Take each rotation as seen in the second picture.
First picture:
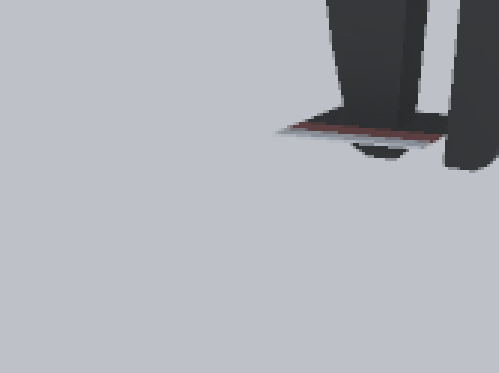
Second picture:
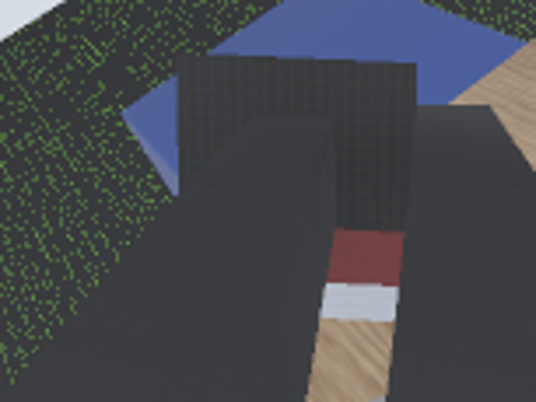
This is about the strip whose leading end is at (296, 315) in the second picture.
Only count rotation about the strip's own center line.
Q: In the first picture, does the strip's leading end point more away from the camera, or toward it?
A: toward
